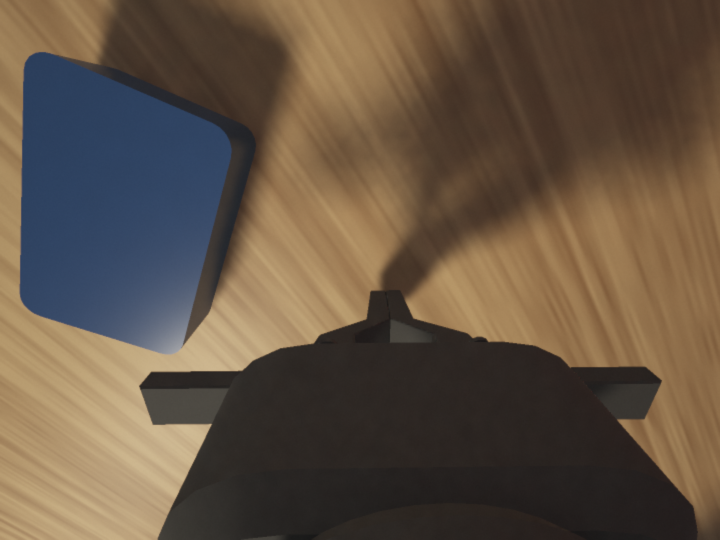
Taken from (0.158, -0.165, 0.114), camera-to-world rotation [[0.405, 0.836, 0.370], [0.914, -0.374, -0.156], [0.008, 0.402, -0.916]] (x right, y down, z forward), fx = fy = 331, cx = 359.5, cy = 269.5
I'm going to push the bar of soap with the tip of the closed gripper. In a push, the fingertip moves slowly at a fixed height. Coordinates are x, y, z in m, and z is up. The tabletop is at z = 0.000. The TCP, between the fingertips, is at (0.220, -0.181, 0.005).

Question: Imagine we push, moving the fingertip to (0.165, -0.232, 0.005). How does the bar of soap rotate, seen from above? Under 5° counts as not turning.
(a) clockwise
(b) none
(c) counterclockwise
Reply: b

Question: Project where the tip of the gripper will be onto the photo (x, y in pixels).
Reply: (187, 231)

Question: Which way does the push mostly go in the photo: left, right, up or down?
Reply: left

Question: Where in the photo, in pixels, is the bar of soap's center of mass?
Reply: (140, 220)

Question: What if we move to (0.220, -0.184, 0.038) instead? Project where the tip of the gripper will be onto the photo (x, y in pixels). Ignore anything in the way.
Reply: (384, 366)

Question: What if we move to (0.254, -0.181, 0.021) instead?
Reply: (422, 399)
